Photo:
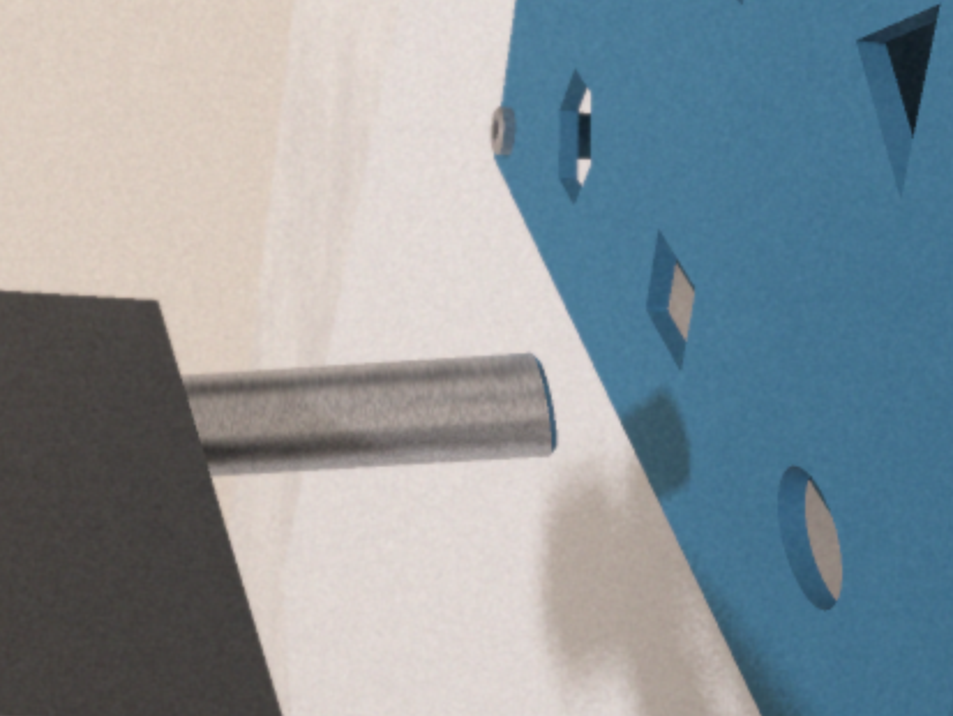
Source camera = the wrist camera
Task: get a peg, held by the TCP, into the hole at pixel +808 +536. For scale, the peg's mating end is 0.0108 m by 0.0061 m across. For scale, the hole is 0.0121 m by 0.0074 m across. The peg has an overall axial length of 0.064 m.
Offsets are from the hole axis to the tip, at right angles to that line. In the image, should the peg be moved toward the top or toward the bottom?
Bottom

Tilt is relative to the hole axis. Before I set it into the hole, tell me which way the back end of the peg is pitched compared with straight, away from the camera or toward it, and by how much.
Away from the camera by 7°

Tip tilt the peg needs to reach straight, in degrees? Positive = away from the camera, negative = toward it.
+7°

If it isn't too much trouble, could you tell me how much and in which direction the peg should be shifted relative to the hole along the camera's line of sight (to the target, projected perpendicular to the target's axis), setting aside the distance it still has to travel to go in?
13.7 mm toward the camera

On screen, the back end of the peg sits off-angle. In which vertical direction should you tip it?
Up

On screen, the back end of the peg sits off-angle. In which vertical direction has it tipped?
Down
